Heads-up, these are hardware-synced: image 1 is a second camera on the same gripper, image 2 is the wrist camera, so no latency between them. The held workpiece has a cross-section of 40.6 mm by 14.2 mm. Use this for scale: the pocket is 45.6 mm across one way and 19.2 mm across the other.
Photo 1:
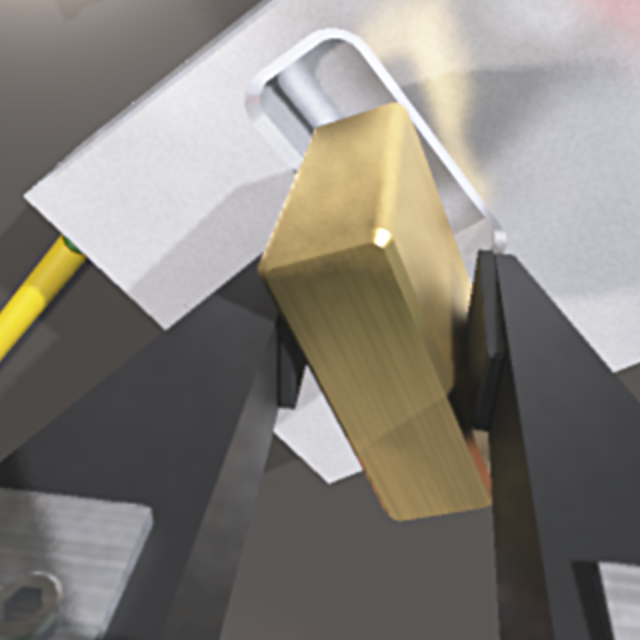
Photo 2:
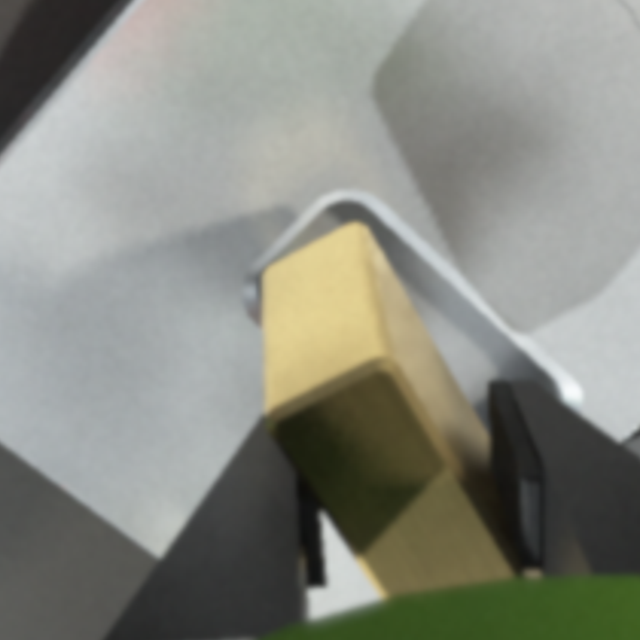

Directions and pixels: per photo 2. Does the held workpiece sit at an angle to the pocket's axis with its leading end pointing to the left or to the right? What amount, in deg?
right, 2.3 deg
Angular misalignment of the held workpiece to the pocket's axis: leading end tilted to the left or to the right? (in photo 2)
right
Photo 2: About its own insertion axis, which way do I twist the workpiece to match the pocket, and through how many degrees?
Counterclockwise, through 16.4 degrees.
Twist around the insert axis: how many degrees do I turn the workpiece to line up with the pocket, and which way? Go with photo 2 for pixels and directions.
16.4°, counterclockwise
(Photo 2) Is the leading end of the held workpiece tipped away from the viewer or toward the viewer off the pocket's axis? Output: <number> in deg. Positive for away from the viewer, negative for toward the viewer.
-1.3
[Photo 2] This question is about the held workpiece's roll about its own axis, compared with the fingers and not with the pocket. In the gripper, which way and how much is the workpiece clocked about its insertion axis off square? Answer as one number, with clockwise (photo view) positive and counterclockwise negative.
-23.9°
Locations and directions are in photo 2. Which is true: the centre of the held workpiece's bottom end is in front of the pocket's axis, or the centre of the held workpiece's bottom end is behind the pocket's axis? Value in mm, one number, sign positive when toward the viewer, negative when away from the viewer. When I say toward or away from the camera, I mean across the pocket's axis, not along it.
4.0
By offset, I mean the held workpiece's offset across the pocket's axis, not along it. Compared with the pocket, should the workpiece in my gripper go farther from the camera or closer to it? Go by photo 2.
It should go farther from the camera.
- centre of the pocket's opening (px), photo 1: (379, 176)
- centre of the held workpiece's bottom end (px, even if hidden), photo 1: (403, 231)
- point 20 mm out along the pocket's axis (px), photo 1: (363, 246)
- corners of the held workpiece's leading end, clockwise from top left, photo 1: (318, 130), (400, 104), (479, 319), (406, 335)
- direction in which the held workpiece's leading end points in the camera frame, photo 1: [0.09, -0.49, 0.87]
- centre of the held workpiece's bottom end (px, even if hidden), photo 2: (386, 372)
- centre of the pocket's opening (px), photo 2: (415, 351)
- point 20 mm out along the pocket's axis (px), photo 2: (441, 425)
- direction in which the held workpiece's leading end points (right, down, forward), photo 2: [0.03, -0.48, 0.88]
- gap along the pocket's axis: 10.5 mm
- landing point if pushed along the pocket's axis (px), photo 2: (376, 336)
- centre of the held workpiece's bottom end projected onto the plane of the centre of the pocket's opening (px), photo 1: (409, 196)
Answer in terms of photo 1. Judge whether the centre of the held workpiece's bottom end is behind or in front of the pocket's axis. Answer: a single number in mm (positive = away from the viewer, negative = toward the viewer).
2.5
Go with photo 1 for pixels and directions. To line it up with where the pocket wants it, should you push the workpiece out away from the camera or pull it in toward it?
Pull in
